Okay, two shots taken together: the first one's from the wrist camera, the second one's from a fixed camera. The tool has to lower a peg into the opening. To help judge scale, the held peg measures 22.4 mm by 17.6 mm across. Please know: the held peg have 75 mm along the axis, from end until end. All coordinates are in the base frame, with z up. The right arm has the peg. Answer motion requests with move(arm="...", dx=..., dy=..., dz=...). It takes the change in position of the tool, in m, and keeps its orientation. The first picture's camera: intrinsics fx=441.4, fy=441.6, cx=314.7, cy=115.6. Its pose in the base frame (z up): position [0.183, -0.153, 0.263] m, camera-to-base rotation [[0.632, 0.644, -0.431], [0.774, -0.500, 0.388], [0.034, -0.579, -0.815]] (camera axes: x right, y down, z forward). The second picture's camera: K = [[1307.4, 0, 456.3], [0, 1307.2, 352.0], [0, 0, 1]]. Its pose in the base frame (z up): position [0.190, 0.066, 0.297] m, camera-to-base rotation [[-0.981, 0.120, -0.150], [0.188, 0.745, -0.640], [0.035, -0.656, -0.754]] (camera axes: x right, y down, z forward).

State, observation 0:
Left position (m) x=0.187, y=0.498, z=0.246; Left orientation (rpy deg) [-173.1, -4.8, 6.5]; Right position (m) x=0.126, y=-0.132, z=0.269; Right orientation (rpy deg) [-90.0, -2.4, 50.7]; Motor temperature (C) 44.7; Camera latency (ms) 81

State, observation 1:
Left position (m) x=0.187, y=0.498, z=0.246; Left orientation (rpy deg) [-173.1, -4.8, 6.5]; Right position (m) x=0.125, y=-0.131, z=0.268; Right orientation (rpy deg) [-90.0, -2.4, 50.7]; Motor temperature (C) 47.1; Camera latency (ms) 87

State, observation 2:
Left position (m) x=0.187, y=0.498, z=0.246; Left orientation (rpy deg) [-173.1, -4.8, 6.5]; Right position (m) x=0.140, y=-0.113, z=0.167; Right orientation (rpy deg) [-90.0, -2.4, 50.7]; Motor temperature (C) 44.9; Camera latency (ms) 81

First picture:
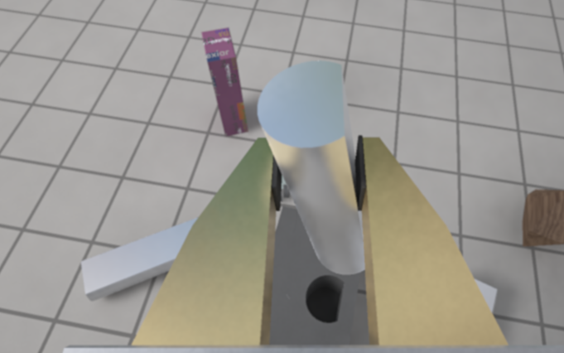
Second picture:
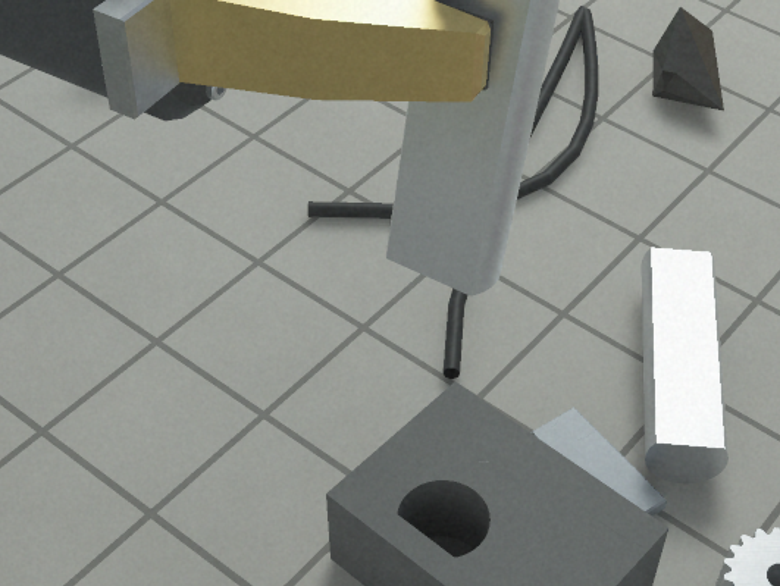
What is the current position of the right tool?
x=0.140, y=-0.113, z=0.167
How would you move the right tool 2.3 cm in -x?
move(arm="right", dx=-0.023, dy=0.000, dz=0.000)
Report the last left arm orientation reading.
[-173.1, -4.8, 6.5]
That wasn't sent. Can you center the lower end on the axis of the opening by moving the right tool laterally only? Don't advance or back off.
move(arm="right", dx=-0.002, dy=0.000, dz=0.000)
